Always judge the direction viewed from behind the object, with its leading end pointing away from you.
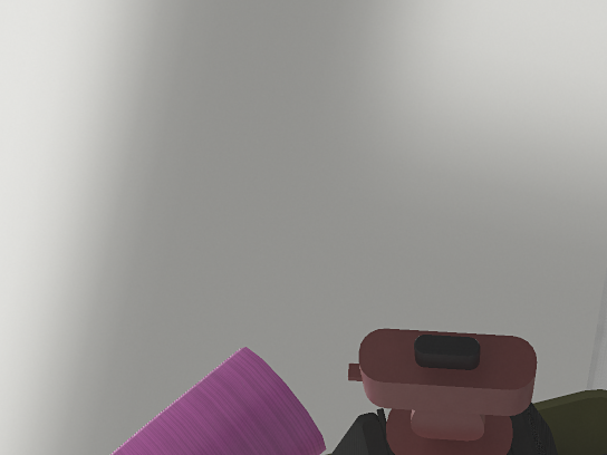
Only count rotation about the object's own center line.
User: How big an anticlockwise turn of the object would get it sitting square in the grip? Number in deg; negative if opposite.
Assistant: -18
